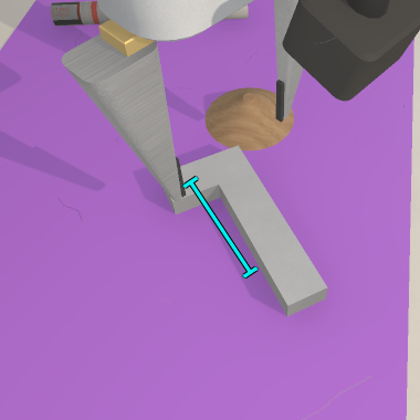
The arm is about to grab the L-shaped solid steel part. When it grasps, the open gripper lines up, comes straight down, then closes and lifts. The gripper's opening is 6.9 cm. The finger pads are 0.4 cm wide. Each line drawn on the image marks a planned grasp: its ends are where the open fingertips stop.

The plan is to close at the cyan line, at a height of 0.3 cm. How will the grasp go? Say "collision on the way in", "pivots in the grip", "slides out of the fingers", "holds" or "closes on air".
collision on the way in
